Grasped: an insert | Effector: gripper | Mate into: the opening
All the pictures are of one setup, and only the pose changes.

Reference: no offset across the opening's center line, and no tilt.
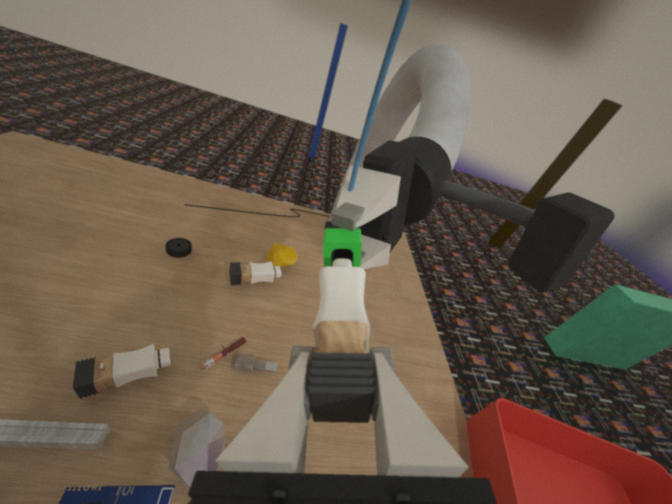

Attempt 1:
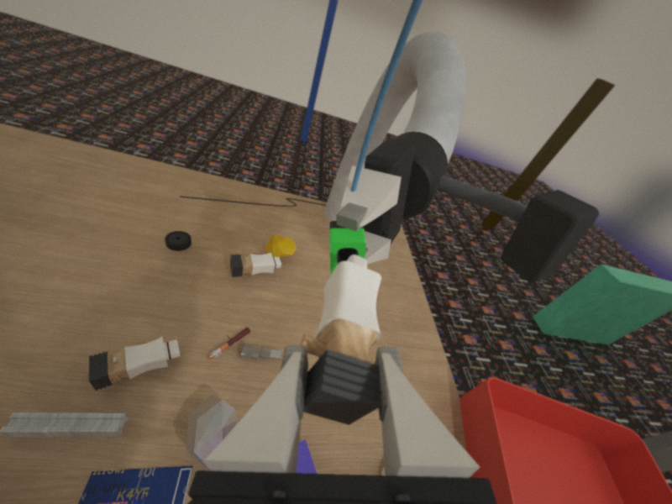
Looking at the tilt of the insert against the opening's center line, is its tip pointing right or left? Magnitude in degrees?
8° right

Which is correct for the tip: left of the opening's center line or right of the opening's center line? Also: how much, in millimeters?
3 mm right

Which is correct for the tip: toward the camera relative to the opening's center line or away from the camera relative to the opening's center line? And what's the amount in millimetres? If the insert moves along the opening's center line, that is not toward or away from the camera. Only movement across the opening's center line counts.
10 mm toward

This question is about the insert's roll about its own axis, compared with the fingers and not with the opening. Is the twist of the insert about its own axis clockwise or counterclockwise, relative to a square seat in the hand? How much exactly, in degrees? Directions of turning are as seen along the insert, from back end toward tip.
23° clockwise

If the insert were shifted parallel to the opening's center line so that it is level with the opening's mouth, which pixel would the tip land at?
x=352, y=248

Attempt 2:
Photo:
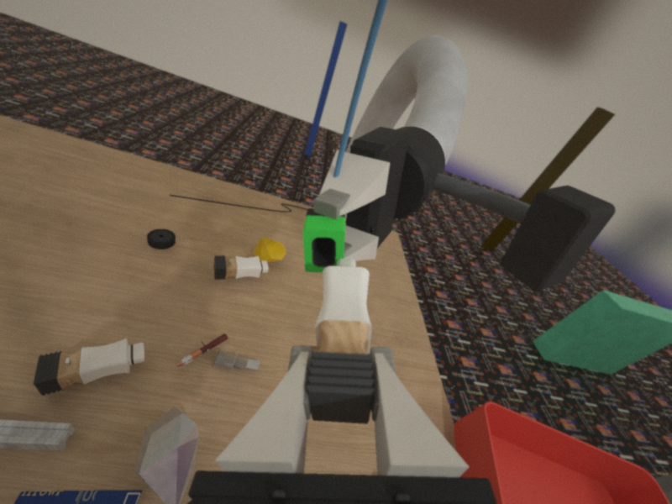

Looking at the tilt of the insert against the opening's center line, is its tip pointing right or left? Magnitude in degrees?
2° right

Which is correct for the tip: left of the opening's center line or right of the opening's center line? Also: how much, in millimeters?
13 mm right

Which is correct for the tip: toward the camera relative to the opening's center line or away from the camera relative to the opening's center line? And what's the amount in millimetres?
12 mm away

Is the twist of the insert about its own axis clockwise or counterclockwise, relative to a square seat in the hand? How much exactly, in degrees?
0°

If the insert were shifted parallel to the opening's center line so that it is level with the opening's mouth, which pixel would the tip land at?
x=346, y=269

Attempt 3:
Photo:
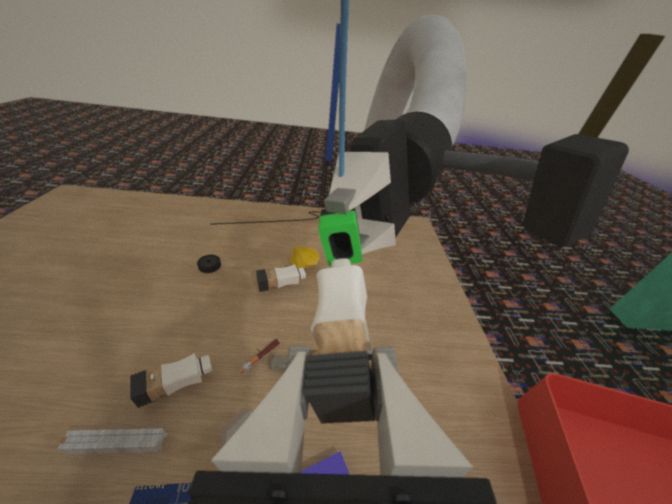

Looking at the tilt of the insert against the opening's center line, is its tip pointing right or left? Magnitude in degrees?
0°

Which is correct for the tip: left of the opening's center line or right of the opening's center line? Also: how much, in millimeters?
1 mm right

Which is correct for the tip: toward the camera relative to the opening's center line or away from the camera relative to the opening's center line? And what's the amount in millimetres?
7 mm away

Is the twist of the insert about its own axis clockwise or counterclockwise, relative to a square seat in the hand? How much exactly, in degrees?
10° counterclockwise

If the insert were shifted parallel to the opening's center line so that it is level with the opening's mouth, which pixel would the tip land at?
x=342, y=254

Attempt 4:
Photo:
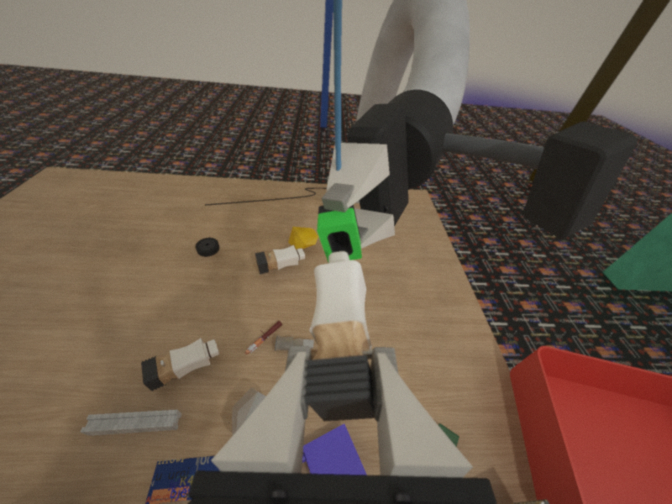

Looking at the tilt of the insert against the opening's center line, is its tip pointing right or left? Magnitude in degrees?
0°

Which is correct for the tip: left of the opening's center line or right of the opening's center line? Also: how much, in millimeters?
0 mm

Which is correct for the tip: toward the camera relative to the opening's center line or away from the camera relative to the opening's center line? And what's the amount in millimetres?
0 mm

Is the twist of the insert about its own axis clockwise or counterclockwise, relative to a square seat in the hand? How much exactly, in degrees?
12° counterclockwise

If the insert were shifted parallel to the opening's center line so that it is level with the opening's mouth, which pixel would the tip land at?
x=340, y=244

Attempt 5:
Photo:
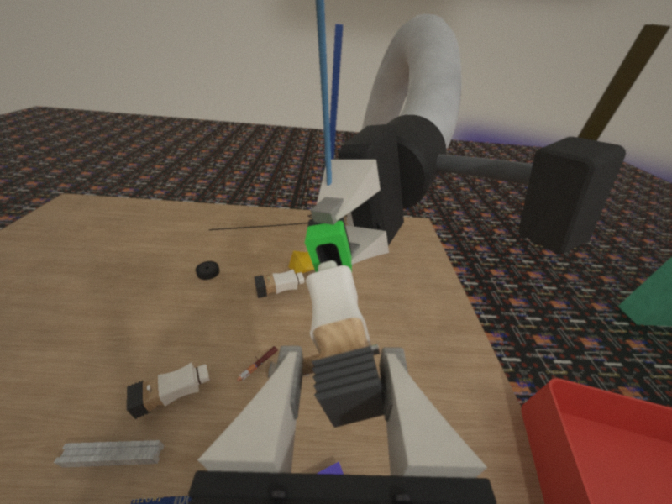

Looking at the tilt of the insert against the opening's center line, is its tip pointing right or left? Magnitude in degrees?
9° left

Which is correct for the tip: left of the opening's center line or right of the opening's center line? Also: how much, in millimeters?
1 mm right

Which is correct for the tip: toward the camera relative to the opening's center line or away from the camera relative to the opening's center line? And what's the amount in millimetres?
6 mm away

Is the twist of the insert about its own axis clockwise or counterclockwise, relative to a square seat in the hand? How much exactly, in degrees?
13° counterclockwise

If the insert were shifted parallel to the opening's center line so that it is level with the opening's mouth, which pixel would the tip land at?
x=330, y=264

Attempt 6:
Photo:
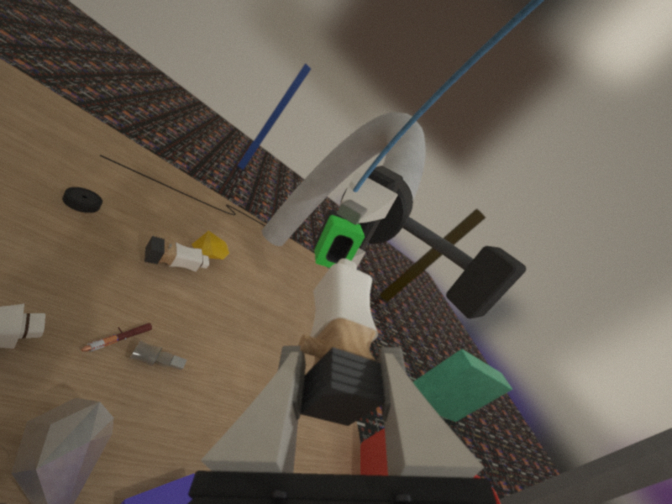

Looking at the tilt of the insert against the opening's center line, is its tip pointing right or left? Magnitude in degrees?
8° right

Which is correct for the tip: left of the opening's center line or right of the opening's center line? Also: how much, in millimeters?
1 mm left

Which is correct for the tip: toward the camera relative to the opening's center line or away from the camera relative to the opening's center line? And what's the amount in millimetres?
2 mm away

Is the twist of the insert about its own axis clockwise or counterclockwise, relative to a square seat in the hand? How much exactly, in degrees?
30° clockwise

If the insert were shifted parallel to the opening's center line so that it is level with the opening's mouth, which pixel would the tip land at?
x=338, y=252

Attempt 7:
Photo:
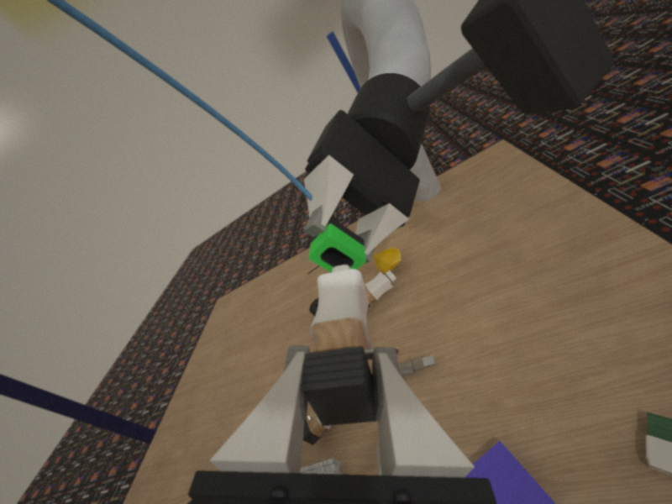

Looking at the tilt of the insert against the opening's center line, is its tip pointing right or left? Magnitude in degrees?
1° right

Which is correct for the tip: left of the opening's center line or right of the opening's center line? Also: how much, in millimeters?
4 mm right

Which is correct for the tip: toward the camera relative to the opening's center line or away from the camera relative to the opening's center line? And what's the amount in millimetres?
2 mm away

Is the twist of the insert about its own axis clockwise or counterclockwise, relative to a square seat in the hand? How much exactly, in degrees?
14° counterclockwise

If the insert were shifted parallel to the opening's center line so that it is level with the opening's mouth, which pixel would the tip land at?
x=343, y=262
